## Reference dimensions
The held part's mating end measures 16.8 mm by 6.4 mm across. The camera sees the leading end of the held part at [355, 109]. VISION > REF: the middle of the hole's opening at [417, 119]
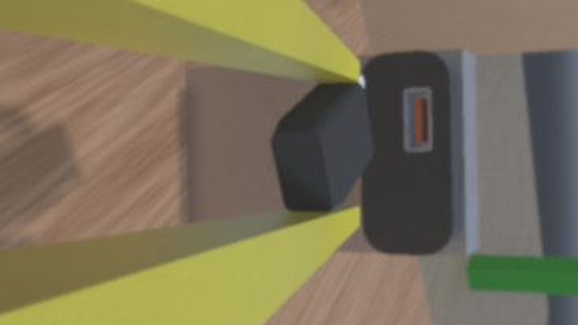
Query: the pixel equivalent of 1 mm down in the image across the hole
3.3

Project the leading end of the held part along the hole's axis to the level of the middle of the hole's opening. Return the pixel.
[413, 118]

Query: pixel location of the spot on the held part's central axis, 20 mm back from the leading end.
[327, 142]

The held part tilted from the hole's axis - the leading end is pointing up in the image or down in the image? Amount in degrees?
23° up

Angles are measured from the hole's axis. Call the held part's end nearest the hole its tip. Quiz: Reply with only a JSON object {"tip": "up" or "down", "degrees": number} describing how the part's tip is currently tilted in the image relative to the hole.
{"tip": "up", "degrees": 23}

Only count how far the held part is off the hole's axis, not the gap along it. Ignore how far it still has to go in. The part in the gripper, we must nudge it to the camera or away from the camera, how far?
To the camera, 1 mm.

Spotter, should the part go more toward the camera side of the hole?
Yes

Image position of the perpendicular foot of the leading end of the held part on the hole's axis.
[360, 111]

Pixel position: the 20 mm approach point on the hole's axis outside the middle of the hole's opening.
[394, 116]

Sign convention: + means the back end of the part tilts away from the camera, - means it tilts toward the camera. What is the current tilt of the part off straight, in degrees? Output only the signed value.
-9

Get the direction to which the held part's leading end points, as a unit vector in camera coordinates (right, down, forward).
[0.21, -0.41, 0.89]

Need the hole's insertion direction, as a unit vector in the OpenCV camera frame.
[0.32, 0.00, 0.95]

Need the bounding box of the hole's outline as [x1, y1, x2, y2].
[406, 90, 429, 148]

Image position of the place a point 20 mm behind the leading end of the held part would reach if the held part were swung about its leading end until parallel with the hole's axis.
[316, 103]
